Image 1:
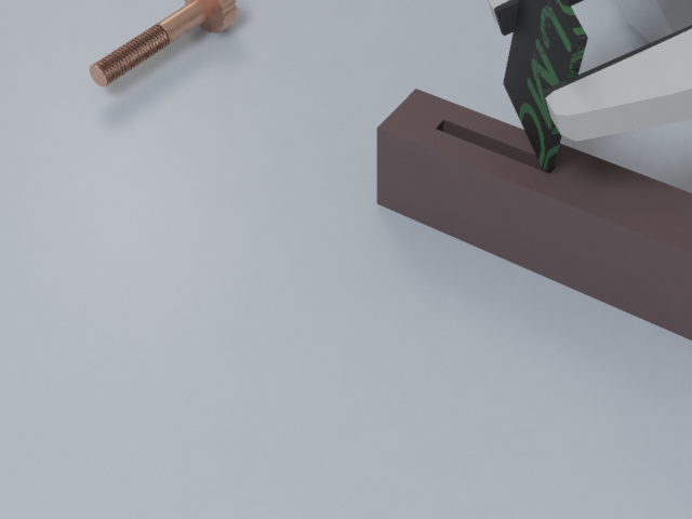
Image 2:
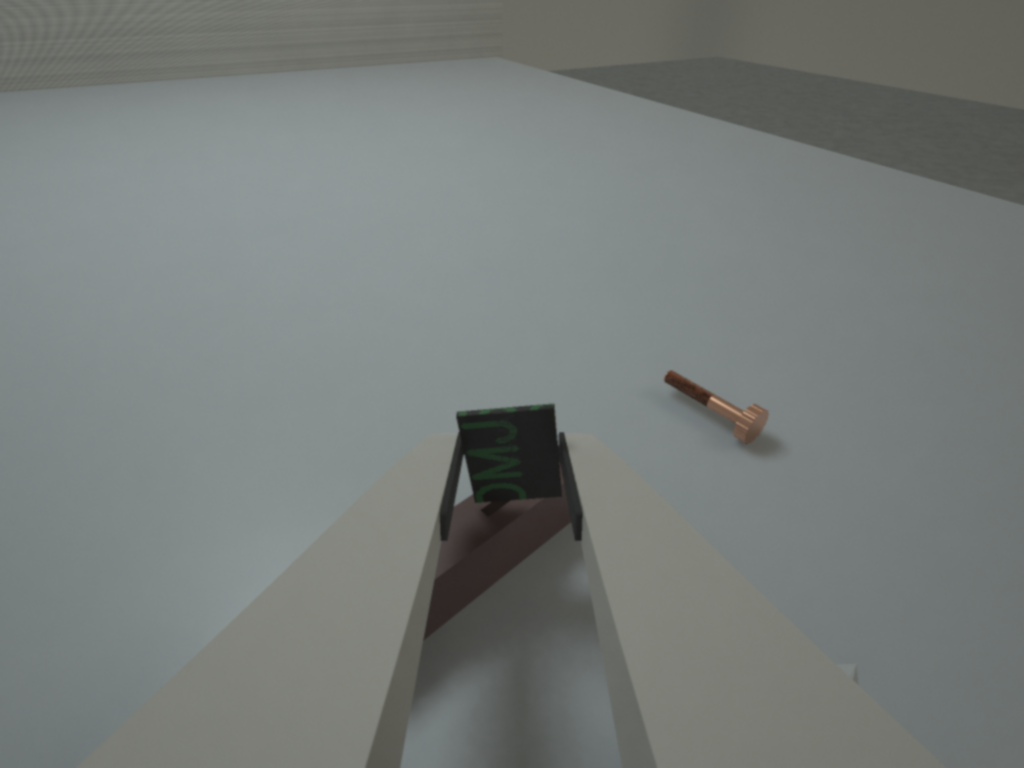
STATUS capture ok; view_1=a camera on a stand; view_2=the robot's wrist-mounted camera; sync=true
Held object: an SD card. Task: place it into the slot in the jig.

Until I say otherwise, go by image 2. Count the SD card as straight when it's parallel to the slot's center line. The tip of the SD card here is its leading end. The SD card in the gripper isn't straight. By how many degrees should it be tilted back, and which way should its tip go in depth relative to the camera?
1.9°, tip toward the camera
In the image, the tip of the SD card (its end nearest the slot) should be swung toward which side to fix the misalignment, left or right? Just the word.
left
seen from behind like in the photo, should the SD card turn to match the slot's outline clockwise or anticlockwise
anticlockwise
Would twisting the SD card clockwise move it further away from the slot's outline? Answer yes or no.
Yes
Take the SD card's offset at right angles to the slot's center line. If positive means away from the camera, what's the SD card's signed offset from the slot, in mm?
-6 mm
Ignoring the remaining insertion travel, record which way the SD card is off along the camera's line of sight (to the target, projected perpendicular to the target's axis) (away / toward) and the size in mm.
Toward, 6 mm
